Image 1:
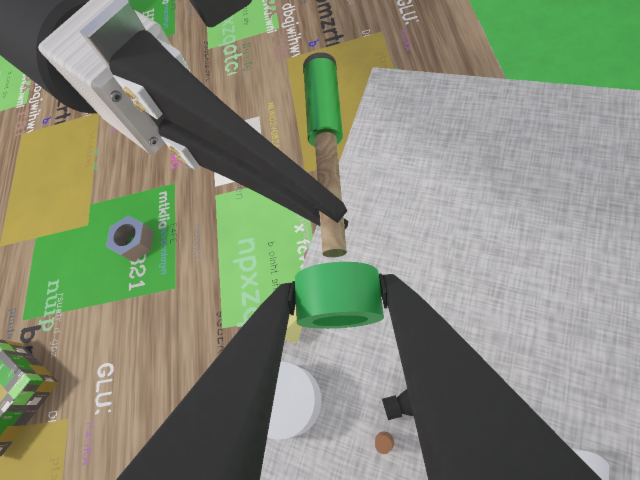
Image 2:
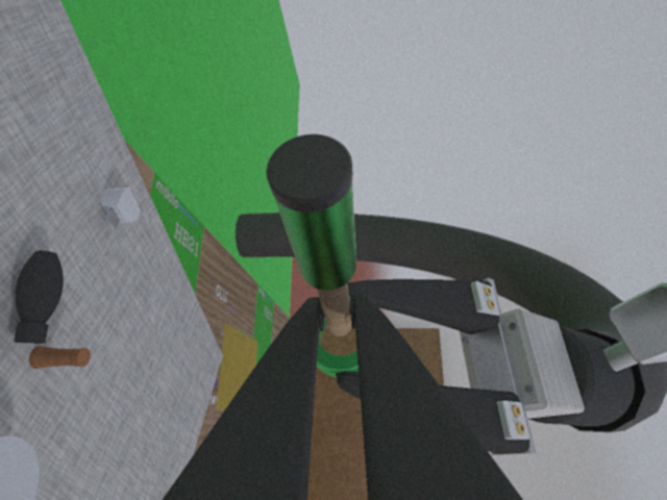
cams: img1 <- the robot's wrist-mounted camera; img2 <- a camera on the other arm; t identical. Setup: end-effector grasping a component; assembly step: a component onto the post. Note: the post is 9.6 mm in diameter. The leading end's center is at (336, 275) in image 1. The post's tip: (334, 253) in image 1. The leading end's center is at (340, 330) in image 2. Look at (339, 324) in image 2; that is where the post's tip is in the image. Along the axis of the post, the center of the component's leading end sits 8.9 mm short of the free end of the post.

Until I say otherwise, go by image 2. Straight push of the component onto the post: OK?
Yes. It's lined up and straight, so slide it straight on.
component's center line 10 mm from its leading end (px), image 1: (338, 300)
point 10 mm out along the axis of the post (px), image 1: (336, 277)
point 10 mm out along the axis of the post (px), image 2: (341, 331)
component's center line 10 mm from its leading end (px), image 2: (342, 337)
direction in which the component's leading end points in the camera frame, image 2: [-0.11, -0.45, -0.89]
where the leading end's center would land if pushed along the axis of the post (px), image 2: (339, 324)
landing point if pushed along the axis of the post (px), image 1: (334, 253)
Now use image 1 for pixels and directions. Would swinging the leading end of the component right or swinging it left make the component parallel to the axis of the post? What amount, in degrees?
0.0°
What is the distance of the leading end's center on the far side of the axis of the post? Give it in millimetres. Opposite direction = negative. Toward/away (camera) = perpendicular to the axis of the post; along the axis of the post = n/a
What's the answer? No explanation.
0.0
